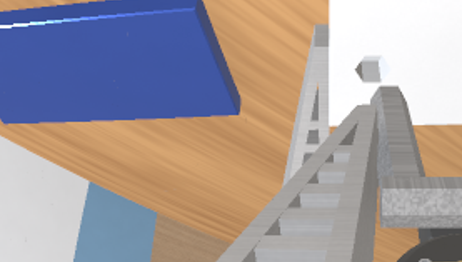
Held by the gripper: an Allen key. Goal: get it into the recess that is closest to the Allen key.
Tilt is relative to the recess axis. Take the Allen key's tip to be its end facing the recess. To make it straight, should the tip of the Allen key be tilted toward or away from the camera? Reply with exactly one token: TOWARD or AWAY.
TOWARD

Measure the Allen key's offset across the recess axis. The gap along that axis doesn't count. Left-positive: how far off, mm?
-2.6 mm
